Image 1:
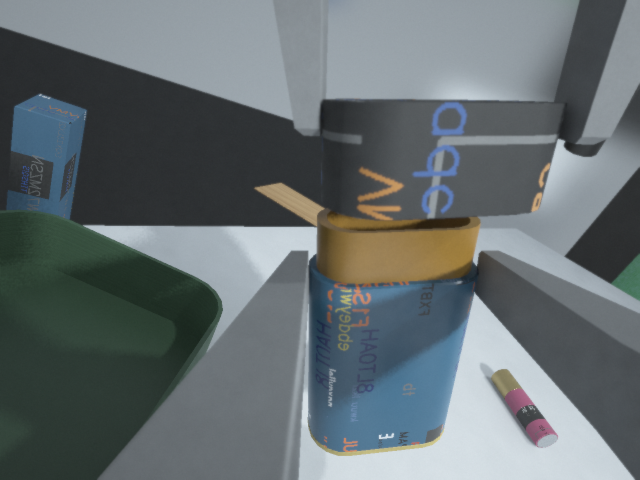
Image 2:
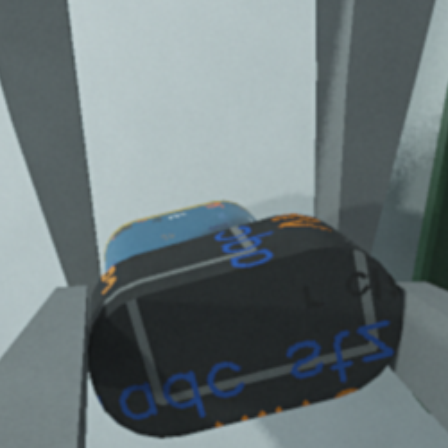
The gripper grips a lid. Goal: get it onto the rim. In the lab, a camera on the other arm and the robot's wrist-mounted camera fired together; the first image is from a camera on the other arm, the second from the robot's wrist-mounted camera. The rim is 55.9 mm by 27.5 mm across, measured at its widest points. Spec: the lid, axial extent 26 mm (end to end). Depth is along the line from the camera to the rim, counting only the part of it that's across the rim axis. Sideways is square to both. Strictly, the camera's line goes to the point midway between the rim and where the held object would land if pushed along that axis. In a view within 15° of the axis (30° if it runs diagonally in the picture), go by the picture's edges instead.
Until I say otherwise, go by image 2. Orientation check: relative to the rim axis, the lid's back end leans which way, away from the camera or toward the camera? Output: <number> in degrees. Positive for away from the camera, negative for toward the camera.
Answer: +1

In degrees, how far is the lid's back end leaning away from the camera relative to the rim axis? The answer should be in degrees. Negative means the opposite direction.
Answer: +1

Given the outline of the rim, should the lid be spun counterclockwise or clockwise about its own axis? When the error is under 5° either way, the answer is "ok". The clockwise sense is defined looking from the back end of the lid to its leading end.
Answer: ok

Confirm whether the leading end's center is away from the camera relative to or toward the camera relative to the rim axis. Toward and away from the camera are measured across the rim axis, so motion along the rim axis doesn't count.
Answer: Toward

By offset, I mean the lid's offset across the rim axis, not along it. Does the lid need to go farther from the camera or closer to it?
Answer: Farther from the camera, by 19.9 mm.

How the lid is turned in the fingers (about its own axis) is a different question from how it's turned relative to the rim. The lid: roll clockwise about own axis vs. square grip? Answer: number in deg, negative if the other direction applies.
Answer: -16
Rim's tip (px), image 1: x=397, y=216
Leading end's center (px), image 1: x=428, y=199
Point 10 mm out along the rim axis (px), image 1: x=401, y=188
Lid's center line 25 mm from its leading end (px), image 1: x=441, y=104
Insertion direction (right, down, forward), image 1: [-0.01, 0.91, 0.41]
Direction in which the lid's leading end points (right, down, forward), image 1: [-0.01, 0.92, 0.40]
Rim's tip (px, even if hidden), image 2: x=227, y=354
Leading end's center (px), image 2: x=219, y=299
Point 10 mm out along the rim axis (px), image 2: x=235, y=372
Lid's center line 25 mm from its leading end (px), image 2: x=242, y=346
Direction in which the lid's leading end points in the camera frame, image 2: [0.01, -0.33, 0.94]
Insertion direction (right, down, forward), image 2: [0.02, -0.32, 0.95]
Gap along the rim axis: 12.2 mm
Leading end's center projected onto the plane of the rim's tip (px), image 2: x=210, y=282
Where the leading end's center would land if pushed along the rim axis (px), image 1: x=422, y=239
